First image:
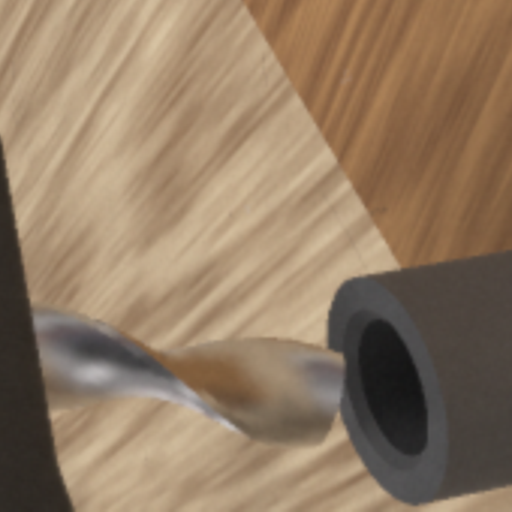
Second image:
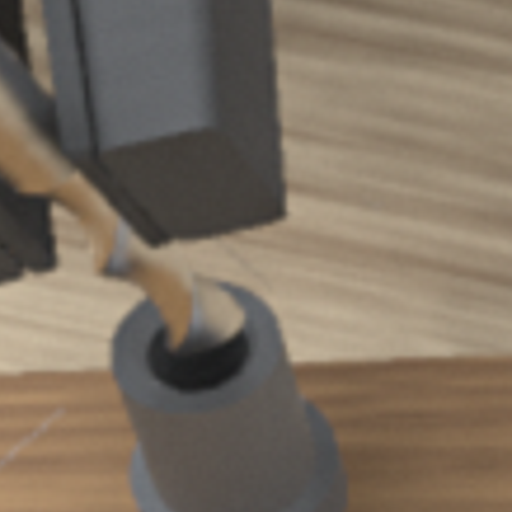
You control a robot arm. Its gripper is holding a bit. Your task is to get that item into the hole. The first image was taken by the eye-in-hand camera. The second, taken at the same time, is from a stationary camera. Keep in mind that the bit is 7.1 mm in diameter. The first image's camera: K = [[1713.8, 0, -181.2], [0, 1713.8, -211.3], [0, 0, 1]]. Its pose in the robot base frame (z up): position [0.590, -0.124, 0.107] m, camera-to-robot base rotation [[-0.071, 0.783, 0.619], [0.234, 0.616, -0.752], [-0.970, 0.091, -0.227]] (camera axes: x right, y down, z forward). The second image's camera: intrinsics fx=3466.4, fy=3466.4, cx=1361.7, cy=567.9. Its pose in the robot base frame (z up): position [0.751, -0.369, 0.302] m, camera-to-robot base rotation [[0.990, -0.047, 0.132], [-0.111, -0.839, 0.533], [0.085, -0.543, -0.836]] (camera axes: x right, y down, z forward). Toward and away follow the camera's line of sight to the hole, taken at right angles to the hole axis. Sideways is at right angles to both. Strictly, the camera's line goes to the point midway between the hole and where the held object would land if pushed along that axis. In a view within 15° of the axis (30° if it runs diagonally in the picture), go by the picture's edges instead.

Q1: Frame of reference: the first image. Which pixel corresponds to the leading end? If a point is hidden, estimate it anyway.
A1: (328,399)

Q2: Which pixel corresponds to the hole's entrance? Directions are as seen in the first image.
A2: (383,389)

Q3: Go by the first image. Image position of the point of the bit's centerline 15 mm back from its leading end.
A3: (116,368)

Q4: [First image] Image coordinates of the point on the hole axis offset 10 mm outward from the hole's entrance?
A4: (248,414)

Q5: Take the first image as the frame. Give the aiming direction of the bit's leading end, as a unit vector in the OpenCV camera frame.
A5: [0.98, 0.18, 0.10]

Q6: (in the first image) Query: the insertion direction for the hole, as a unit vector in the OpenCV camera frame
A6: [0.97, -0.09, 0.23]

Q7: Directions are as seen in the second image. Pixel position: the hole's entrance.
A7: (195,346)

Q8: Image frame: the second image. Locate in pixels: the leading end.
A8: (207,331)

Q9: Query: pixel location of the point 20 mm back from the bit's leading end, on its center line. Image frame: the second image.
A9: (125,244)

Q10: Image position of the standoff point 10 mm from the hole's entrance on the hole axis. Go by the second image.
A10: (173,277)

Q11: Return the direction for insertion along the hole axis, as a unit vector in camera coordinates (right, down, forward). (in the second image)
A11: [-0.09, 0.54, 0.84]

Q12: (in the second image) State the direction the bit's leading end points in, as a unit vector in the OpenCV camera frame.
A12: [0.02, 0.29, 0.96]

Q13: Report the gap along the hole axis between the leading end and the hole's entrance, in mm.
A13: 3.2

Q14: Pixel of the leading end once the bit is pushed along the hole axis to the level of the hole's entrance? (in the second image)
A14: (214,353)

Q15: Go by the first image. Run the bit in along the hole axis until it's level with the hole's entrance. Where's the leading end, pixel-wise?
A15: (370,391)

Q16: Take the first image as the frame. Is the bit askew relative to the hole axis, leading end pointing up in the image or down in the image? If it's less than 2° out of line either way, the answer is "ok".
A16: down

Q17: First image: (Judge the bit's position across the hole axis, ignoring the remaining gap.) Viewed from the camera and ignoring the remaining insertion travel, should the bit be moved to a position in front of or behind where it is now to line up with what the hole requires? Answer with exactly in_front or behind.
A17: in_front
